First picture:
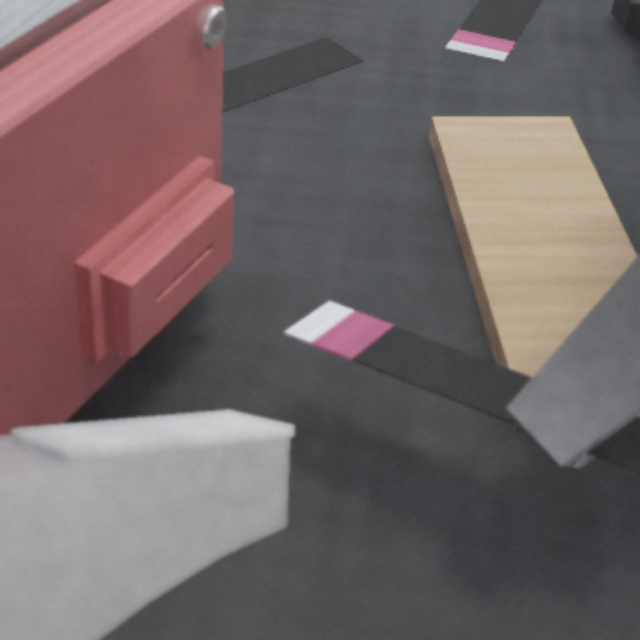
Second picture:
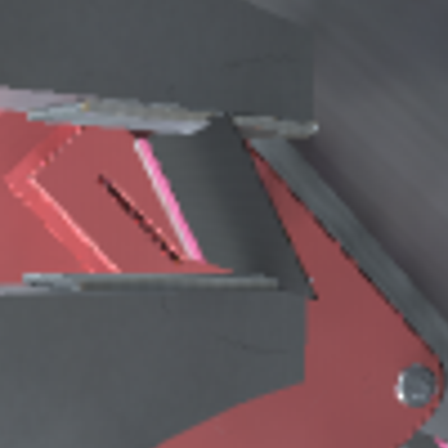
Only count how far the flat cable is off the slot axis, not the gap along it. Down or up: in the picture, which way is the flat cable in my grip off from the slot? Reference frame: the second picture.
up

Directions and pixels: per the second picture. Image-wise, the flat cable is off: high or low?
High

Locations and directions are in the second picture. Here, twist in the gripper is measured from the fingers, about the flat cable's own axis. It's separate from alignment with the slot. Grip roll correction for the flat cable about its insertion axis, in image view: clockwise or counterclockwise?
clockwise

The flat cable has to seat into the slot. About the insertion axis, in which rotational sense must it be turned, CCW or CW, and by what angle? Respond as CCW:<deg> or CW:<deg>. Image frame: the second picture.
CCW:17

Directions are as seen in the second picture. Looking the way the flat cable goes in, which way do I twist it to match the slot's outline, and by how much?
Counterclockwise, 17°
